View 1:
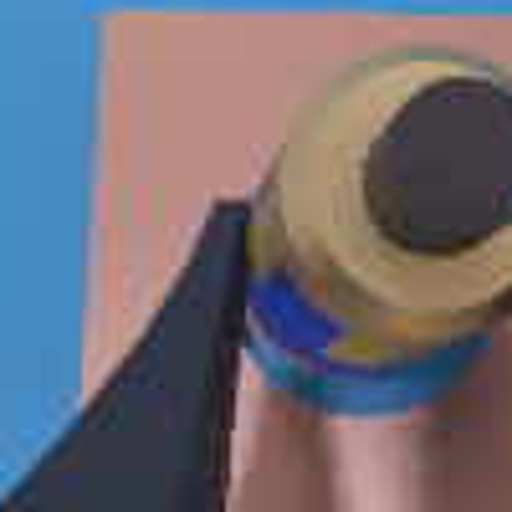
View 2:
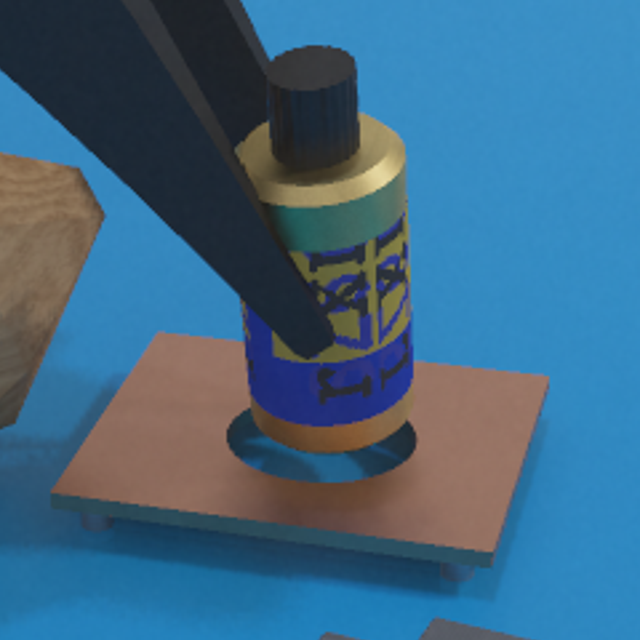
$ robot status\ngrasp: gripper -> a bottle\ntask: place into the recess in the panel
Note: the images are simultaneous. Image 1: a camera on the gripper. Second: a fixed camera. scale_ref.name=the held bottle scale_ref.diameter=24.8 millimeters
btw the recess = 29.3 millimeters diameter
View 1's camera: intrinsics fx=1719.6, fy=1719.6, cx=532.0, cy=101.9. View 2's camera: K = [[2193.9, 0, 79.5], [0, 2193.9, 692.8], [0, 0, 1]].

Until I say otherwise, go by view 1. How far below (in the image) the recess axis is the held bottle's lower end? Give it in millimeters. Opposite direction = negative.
-1.2

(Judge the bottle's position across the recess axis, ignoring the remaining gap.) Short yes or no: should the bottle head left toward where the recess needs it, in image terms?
No

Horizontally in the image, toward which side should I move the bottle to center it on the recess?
The right.

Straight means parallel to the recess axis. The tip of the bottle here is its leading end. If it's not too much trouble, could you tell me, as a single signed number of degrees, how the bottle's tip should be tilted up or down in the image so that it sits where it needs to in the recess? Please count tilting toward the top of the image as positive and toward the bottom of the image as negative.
-3°

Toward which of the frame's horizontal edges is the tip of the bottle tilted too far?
Toward the top edge

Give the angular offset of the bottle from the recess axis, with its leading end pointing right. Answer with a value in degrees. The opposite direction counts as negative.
-11

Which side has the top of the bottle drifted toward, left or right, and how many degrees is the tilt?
Right, 11°
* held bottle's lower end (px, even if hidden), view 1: [347, 264]
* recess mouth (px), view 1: [366, 281]
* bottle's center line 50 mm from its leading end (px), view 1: [444, 175]
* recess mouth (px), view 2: [321, 436]
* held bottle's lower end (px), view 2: [332, 412]
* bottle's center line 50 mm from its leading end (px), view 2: [313, 121]
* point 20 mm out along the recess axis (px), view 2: [326, 316]
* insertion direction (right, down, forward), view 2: [0.03, 0.83, 0.56]
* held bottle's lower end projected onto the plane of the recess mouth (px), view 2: [332, 431]
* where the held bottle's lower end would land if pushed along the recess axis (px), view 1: [348, 269]
